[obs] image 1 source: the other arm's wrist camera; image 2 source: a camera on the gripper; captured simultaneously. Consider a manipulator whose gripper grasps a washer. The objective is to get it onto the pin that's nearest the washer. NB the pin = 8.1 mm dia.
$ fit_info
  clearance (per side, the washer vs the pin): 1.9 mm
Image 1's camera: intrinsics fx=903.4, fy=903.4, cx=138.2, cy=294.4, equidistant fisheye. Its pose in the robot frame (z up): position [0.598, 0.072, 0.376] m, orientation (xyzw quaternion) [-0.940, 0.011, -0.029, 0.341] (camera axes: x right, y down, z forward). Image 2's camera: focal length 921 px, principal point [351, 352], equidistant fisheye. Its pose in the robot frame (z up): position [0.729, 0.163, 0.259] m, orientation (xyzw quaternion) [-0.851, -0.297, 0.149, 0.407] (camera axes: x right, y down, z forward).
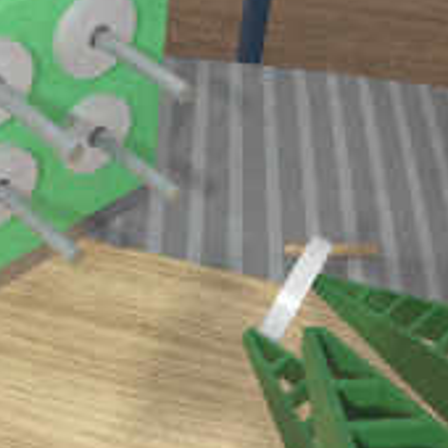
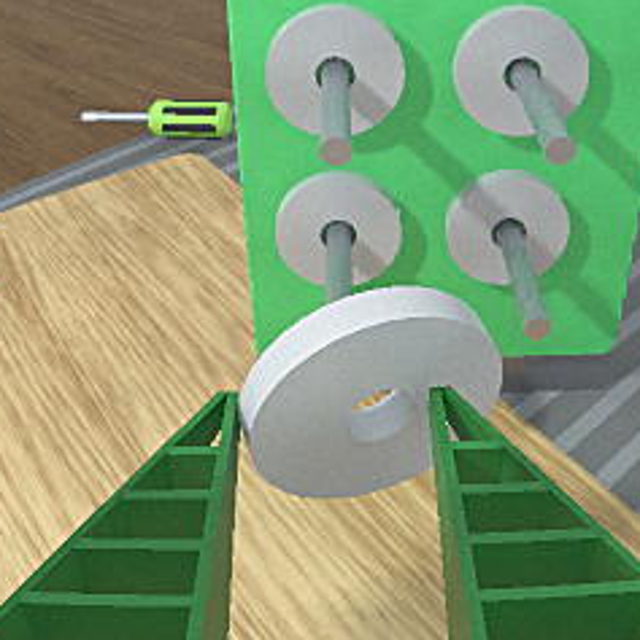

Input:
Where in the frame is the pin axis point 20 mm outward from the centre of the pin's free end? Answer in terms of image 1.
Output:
[112, 182]

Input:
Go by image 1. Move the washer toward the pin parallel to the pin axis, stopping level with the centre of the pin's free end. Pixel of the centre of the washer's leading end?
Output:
[84, 136]

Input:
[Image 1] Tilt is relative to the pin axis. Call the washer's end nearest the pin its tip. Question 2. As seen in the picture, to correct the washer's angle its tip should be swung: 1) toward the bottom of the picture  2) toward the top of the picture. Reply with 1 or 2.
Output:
2

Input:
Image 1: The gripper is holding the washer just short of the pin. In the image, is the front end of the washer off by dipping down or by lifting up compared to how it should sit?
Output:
down

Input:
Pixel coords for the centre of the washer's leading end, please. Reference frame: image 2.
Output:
[365, 384]

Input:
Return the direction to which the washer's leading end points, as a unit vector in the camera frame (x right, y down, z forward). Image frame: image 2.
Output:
[-0.33, -0.70, 0.64]

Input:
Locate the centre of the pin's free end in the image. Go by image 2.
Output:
[336, 152]

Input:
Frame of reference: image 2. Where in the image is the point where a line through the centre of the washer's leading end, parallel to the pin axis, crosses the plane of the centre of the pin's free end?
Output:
[352, 129]

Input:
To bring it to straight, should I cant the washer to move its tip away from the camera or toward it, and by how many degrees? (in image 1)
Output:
Tip away from the camera, 18°

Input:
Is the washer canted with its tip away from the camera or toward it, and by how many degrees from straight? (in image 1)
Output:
Tip toward the camera, 18°

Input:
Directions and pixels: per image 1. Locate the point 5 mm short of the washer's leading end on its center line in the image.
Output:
[296, 299]

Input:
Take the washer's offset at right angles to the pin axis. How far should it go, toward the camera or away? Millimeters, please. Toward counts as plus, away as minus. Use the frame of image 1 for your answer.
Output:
-2.6 mm

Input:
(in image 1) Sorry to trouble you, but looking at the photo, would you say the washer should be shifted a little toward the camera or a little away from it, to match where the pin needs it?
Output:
away

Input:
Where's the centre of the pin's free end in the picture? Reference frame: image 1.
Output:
[76, 153]

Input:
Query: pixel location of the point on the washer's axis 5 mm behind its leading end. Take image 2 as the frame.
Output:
[375, 407]

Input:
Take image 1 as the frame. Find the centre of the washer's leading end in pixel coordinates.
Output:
[282, 291]

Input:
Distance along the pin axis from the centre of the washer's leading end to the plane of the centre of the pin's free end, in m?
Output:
0.0960 m

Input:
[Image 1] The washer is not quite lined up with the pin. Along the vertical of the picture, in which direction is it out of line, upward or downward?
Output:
Upward
